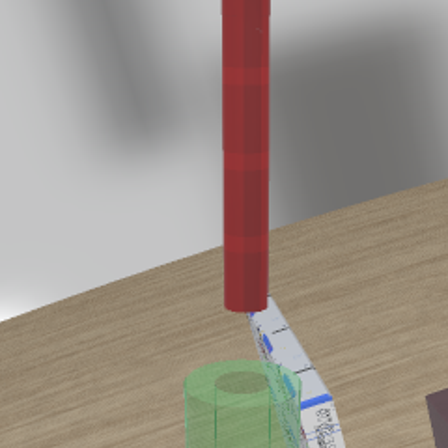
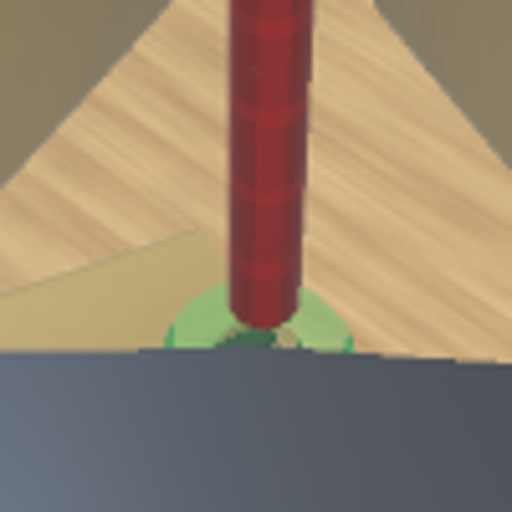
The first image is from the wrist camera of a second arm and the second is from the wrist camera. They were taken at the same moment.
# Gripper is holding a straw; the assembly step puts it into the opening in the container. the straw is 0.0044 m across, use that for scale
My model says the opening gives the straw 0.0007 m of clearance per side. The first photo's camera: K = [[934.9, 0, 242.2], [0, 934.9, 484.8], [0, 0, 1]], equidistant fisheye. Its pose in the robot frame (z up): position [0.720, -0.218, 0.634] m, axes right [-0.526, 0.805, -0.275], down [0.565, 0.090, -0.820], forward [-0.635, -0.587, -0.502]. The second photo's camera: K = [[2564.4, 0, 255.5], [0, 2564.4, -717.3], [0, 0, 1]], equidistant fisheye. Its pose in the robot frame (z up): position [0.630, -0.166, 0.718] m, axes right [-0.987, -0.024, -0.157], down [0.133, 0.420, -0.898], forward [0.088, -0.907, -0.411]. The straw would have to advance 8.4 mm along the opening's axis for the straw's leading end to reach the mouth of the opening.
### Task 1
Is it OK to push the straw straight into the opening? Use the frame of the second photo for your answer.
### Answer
Yes. It's lined up and straight, so guide it straight in.
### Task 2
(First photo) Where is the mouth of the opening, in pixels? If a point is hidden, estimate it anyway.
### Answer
(242, 382)
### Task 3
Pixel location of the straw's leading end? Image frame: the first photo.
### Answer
(246, 305)
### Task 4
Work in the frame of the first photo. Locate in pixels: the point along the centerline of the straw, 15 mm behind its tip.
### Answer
(246, 159)
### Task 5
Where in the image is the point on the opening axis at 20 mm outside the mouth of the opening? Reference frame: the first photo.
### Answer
(242, 193)
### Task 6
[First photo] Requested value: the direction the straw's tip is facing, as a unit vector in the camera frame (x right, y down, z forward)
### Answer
[0.00, 0.87, 0.50]
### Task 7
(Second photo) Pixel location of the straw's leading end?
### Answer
(263, 298)
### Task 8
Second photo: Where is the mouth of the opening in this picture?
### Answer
(258, 358)
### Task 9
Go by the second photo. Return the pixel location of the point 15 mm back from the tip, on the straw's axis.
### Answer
(267, 166)
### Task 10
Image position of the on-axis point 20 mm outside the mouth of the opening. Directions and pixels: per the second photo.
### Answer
(262, 195)
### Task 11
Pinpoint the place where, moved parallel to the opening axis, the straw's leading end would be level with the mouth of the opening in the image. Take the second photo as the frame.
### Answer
(262, 362)
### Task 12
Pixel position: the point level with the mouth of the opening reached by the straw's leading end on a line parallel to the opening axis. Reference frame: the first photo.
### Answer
(245, 382)
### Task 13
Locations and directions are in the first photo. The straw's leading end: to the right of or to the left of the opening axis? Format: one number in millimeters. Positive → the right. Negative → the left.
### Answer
0.3
